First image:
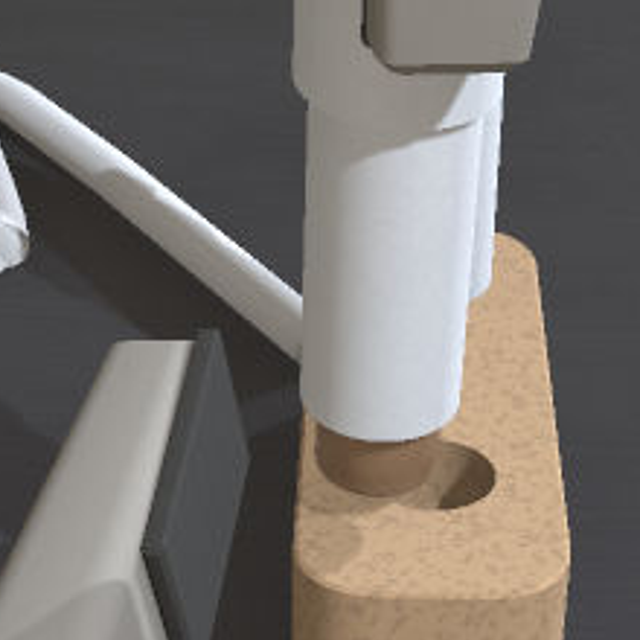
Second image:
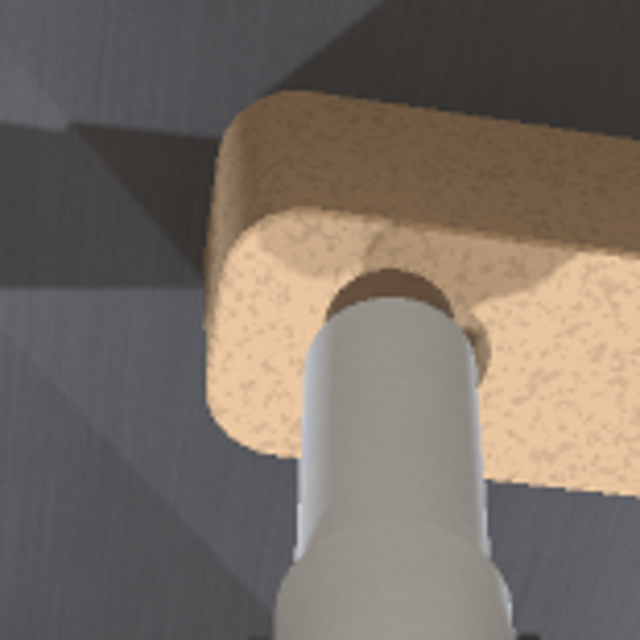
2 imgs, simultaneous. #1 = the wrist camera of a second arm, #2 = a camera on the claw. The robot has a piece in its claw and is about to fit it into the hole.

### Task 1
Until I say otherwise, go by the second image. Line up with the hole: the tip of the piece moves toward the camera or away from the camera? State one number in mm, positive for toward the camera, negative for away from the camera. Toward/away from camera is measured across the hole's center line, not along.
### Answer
-6.7
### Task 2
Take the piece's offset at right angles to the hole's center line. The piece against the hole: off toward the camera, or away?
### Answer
toward the camera
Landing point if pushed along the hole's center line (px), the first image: (375, 499)
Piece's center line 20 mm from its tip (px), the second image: (391, 457)
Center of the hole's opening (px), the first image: (432, 474)
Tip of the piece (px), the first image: (376, 460)
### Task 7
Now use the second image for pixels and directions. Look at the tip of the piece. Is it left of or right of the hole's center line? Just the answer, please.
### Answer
Left
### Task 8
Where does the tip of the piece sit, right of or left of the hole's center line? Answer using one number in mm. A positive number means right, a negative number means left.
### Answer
-2.5
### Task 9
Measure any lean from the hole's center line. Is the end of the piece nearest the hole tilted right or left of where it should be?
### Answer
right
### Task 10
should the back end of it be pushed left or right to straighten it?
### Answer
right
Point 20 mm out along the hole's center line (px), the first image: (441, 295)
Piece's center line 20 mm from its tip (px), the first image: (386, 281)
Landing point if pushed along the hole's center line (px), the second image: (385, 298)
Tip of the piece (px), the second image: (389, 324)
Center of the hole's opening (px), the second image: (423, 357)
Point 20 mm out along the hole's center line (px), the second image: (443, 485)
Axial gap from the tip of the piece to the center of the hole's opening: 4.4 mm
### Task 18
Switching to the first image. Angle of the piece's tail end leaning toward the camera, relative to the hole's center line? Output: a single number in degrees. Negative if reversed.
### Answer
4
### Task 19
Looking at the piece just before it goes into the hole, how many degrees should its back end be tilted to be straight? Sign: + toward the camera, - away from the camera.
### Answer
-4°
